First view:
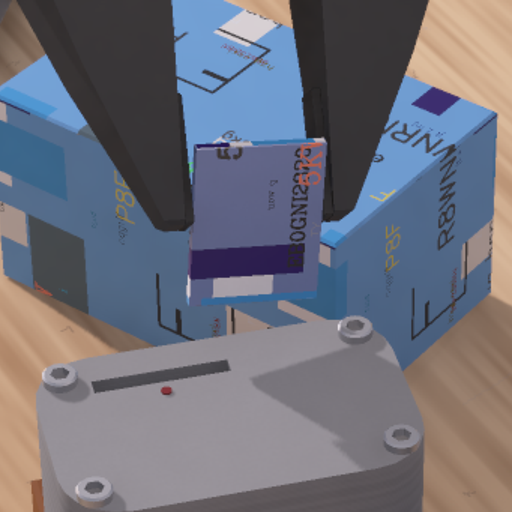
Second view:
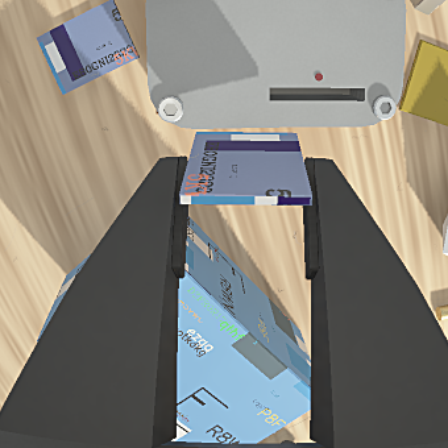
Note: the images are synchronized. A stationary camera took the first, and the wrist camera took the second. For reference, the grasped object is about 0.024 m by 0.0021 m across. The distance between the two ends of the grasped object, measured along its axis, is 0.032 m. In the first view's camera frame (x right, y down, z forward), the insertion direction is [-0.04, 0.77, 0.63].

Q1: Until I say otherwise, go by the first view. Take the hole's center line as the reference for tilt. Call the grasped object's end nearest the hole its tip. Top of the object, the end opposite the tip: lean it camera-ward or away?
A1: Camera-ward

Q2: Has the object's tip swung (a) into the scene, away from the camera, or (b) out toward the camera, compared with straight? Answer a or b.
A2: b

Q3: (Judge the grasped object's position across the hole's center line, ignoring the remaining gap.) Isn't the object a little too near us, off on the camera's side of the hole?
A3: No

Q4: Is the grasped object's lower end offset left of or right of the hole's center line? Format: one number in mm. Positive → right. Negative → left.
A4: 17

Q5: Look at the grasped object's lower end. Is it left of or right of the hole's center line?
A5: right

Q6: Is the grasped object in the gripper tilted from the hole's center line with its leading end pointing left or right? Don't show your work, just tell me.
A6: left
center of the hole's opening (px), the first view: (161, 376)
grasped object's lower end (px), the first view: (251, 300)
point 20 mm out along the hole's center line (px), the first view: (157, 289)
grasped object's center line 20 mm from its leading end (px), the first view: (257, 202)
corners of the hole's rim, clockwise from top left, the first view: (90, 381), (227, 359), (231, 370), (94, 393)
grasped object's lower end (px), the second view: (246, 135)
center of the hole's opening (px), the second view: (318, 94)
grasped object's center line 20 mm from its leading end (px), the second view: (246, 171)
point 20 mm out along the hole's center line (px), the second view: (341, 106)
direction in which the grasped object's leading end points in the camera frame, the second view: [0.01, -0.47, 0.88]
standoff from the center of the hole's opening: 7 mm
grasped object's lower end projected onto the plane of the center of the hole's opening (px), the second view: (243, 130)
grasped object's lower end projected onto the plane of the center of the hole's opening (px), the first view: (252, 329)
